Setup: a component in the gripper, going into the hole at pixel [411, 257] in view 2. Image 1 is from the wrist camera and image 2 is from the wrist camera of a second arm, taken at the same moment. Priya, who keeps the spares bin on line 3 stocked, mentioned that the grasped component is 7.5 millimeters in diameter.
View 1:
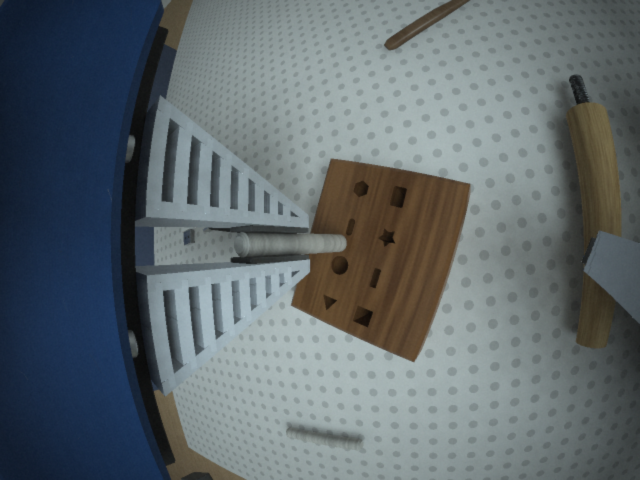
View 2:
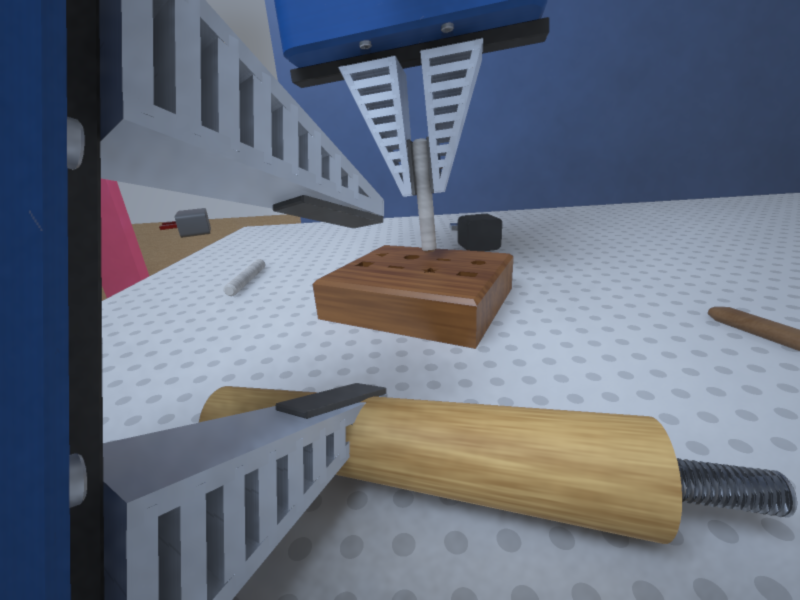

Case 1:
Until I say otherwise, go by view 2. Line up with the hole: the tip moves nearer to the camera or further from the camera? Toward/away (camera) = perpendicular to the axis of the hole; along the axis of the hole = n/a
Further
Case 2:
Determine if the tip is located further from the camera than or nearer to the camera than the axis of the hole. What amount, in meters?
Nearer, 0.0036 m
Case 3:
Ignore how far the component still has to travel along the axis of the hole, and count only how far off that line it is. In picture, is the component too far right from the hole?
Yes
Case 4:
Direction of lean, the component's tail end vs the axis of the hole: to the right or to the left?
Left
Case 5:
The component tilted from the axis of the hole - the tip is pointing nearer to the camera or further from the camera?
Nearer
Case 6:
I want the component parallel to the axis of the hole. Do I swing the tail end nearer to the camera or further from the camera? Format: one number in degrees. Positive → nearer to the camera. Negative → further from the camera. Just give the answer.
7
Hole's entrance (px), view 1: (339, 265)
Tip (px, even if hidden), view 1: (340, 243)
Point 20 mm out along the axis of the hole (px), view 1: (316, 265)
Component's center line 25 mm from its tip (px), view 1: (303, 243)
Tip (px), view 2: (429, 251)
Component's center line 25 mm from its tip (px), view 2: (425, 201)
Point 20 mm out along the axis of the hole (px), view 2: (409, 219)
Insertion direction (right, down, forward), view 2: [0.06, 0.92, 0.39]
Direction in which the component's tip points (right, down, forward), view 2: [0.11, 0.96, 0.26]
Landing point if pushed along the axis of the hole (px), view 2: (429, 258)
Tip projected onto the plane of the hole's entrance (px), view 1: (344, 243)
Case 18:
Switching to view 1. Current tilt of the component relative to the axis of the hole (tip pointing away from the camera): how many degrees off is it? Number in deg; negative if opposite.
-7
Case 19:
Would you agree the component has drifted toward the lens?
Yes
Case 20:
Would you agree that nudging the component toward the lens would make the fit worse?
Yes
